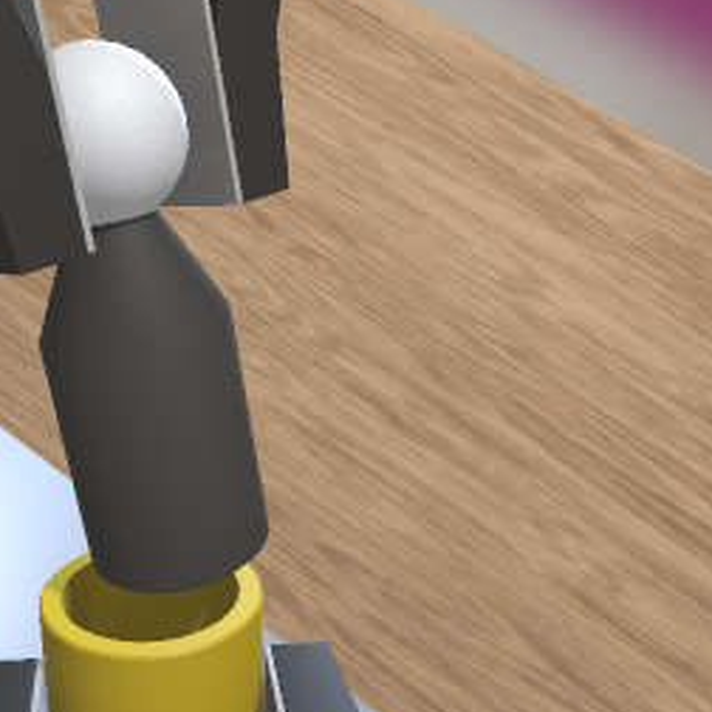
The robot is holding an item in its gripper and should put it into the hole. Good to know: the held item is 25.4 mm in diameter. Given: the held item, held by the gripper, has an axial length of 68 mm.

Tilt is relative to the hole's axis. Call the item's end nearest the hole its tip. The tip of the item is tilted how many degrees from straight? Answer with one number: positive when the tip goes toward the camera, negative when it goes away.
-1.9°
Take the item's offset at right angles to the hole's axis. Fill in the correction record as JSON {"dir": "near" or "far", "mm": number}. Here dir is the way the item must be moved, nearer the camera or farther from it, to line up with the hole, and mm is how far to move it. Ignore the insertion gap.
{"dir": "far", "mm": 2.4}
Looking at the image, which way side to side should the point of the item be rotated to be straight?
Left
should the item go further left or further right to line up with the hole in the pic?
further left
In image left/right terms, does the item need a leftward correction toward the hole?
Yes
